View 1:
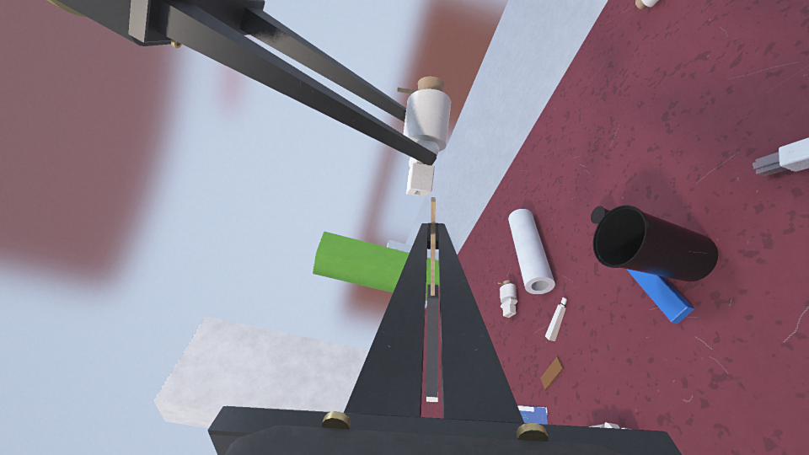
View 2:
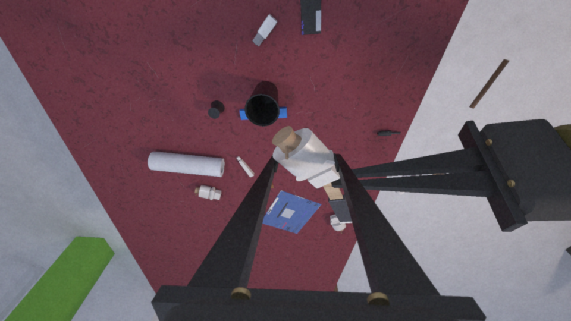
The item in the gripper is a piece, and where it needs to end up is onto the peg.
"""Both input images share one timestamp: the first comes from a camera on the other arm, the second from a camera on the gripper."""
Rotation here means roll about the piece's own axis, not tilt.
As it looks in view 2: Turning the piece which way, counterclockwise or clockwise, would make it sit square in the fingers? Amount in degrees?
4° clockwise

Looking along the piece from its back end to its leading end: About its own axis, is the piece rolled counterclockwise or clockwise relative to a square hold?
Counterclockwise
